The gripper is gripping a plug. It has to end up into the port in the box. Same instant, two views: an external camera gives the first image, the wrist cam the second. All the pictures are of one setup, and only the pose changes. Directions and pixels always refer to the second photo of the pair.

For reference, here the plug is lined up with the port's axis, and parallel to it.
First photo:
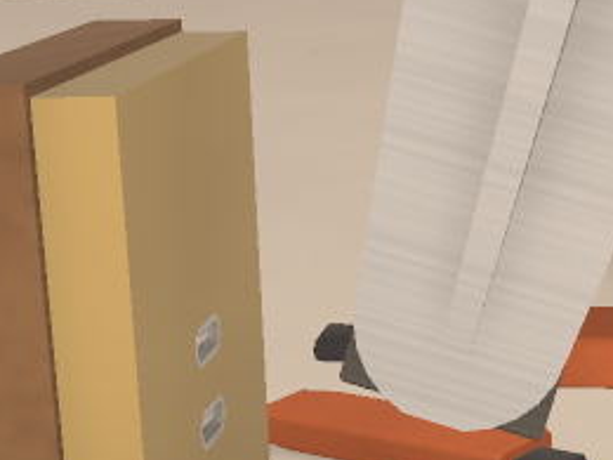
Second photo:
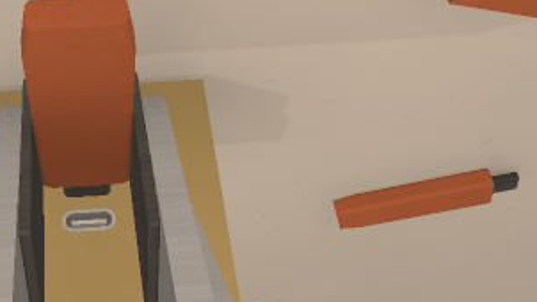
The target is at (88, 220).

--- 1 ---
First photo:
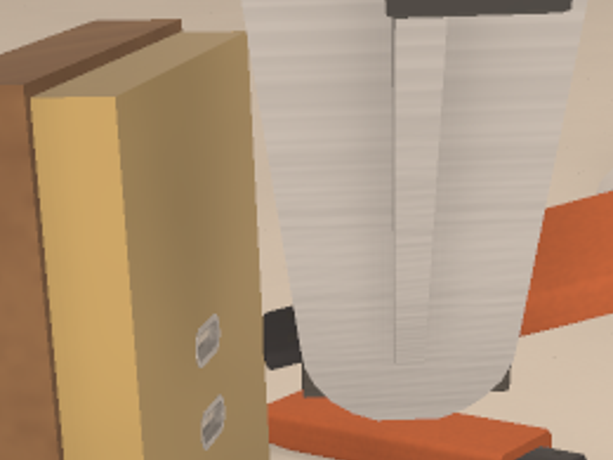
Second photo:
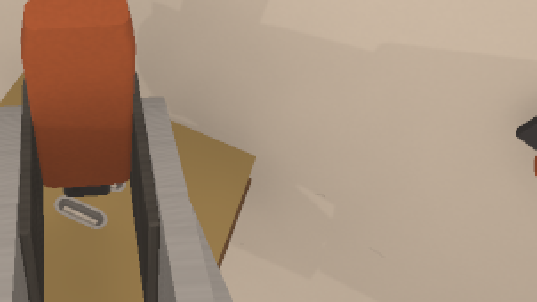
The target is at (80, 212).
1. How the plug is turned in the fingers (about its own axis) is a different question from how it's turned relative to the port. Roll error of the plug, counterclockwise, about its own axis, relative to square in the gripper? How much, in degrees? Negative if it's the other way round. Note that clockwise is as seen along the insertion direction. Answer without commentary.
0
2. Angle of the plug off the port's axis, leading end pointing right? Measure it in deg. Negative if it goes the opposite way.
8
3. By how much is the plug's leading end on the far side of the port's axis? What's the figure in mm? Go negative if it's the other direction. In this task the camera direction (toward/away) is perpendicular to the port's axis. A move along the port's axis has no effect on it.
0.0
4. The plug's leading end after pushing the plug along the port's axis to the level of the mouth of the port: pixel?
(81, 212)
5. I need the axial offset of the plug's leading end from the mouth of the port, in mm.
6.6 mm

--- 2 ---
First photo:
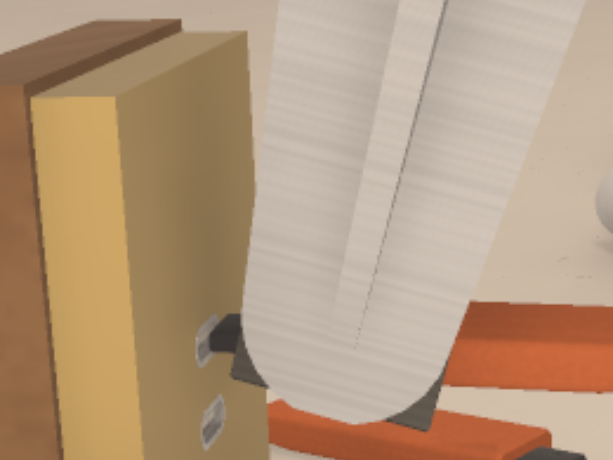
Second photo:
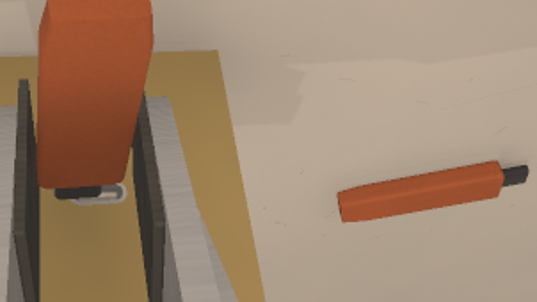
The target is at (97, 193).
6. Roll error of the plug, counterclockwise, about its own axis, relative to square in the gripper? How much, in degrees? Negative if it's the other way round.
3
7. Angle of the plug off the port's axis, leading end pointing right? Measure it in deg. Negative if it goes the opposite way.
-3
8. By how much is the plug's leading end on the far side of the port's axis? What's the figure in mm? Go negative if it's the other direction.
-0.3
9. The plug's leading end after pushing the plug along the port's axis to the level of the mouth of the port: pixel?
(77, 193)
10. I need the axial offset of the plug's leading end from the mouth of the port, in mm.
0.3 mm
